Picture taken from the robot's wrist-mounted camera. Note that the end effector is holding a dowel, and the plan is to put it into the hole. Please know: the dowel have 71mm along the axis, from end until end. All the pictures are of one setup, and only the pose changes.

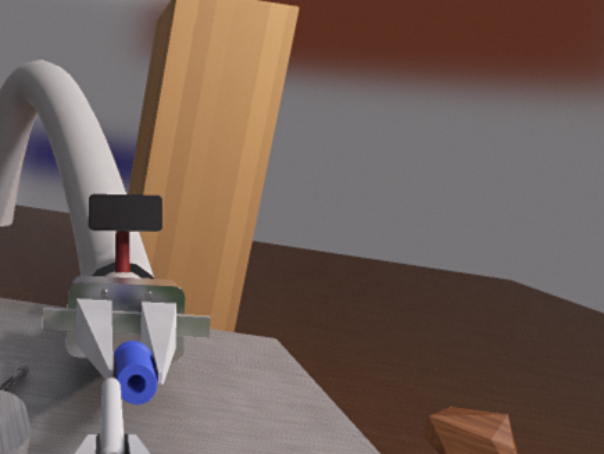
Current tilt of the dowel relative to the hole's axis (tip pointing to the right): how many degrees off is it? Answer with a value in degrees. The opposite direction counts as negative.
0.2
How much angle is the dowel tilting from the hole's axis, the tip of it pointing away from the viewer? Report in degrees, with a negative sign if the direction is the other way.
0.0
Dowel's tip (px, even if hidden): [111, 386]
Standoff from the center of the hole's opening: 1.1 mm

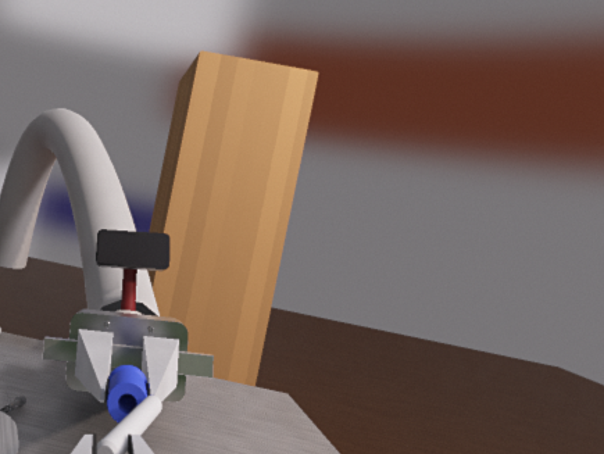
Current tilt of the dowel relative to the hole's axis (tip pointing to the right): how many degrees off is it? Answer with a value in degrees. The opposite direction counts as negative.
16.7
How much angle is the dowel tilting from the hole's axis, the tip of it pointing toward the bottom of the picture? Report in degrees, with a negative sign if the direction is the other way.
0.3
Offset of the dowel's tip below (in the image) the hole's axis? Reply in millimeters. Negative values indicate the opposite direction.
-0.3
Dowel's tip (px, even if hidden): [153, 404]
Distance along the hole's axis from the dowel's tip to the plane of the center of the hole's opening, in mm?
Unclear when looking along the axis: about 0 to 6 mm. A side view would settle it.
